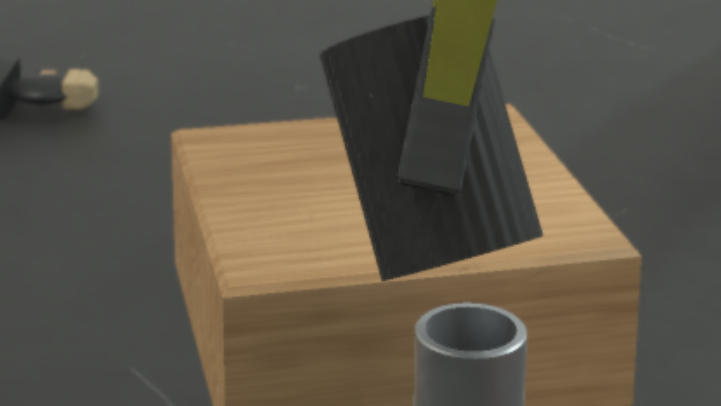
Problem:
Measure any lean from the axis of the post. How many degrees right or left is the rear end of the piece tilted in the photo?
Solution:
17° left.
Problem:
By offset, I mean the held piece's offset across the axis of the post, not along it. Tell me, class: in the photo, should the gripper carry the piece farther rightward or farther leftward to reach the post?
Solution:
It should carry it farther rightward.
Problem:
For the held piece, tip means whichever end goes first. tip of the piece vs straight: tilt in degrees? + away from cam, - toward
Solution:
-25°
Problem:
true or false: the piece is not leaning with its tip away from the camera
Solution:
true
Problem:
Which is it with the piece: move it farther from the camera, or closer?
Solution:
Move it farther from the camera, 1.4 mm.
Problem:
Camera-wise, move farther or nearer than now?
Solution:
Farther
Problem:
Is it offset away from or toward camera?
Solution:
Toward
